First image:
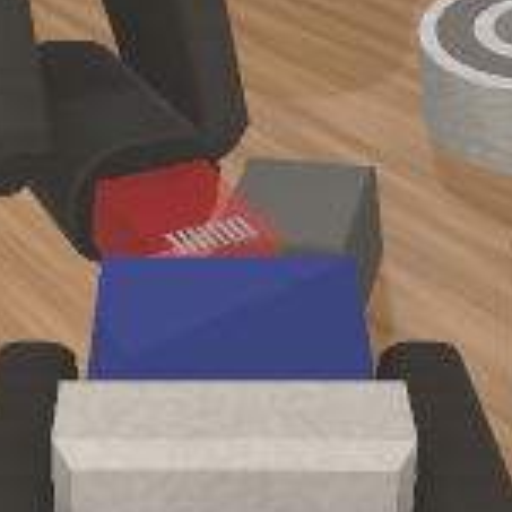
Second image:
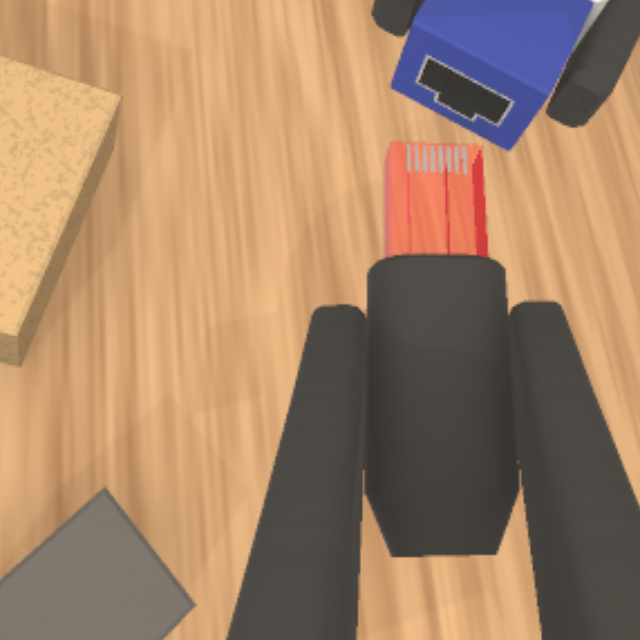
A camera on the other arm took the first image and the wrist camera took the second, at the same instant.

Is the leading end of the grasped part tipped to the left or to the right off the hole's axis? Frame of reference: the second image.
left
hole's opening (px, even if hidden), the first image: [226, 354]
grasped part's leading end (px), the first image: [222, 281]
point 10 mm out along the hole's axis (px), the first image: [224, 281]
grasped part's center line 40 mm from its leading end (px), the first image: [51, 95]
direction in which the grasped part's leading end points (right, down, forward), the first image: [0.46, 0.31, -0.83]
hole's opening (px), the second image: [463, 91]
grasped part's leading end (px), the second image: [432, 152]
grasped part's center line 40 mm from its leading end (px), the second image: [442, 503]
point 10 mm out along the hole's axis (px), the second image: [431, 151]
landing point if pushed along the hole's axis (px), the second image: [464, 92]
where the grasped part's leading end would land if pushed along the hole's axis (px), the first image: [224, 354]
